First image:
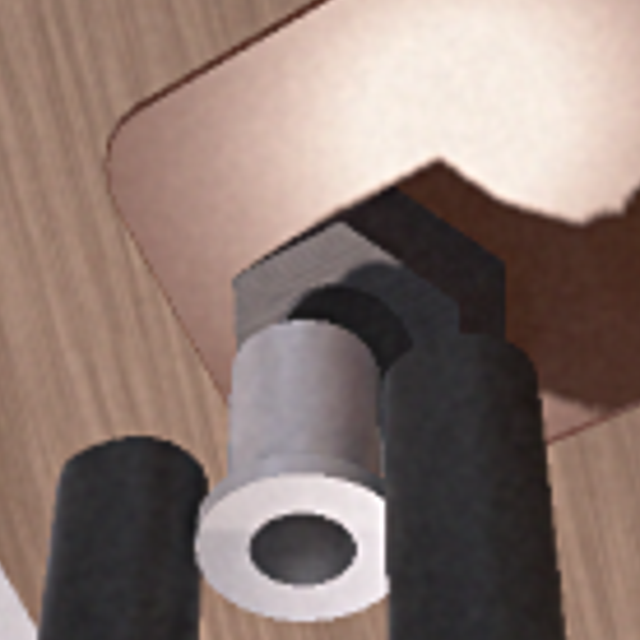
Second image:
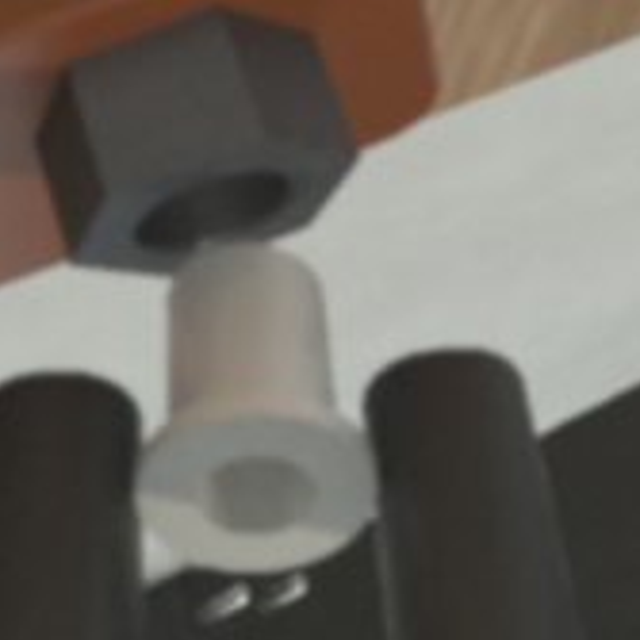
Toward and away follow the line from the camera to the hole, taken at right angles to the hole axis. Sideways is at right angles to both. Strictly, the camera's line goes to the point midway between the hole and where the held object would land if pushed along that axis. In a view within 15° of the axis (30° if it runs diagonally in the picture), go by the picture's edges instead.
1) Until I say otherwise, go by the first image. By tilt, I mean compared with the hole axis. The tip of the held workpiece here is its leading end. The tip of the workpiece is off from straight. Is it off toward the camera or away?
away
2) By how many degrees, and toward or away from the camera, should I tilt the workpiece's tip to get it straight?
2 degrees, toward the camera.
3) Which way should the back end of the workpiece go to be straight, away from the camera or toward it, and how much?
Away from the camera, 2 degrees.
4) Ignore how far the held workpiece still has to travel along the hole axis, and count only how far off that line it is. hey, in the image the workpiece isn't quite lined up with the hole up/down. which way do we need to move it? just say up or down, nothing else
down
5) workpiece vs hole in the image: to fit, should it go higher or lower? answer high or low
low
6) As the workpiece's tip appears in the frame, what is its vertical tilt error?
Tip tilted up
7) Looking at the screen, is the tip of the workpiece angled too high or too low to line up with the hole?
Too high
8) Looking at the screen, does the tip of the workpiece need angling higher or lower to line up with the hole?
Lower
